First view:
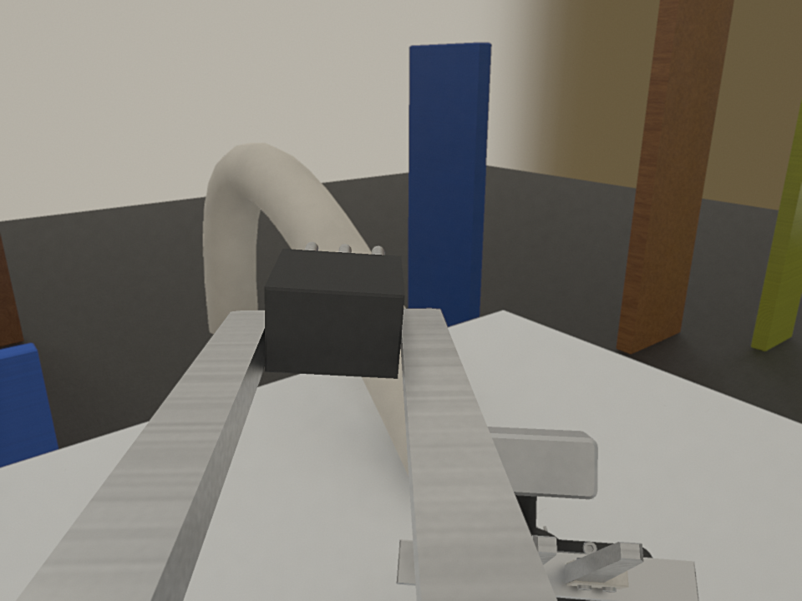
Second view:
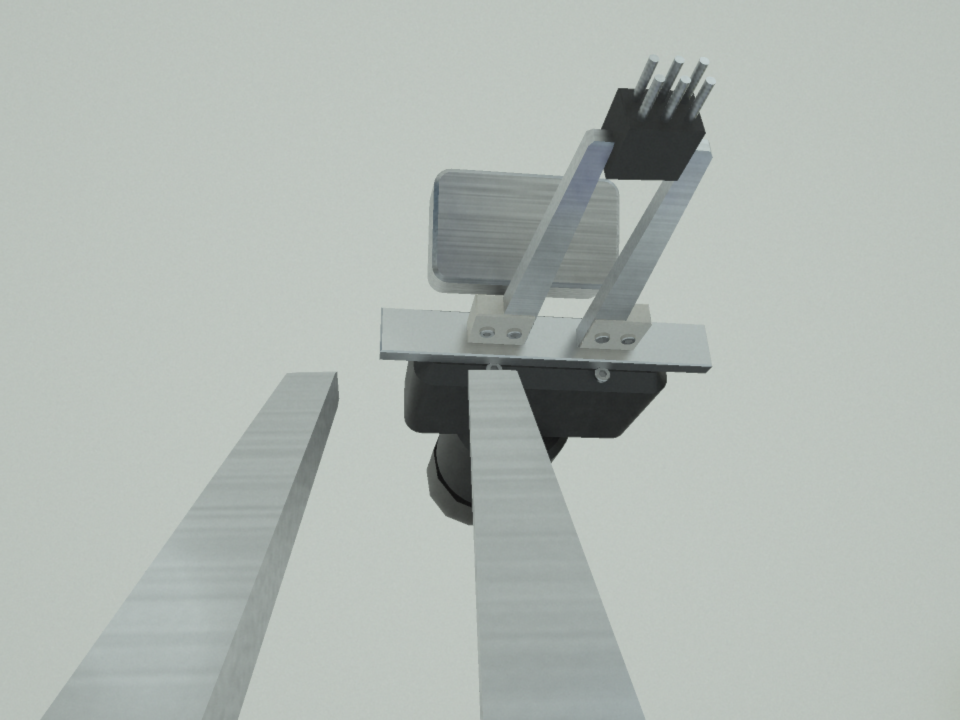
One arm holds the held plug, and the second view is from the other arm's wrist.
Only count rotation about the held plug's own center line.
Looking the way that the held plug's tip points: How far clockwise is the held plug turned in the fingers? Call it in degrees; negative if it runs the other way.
4
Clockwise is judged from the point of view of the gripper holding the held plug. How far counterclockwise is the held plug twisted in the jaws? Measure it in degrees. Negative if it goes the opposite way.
-4
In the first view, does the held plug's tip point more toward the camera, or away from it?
Away
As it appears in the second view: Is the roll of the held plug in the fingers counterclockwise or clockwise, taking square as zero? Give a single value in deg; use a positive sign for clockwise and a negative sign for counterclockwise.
-4
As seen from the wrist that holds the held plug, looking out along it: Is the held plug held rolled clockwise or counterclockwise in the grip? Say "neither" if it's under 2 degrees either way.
Clockwise
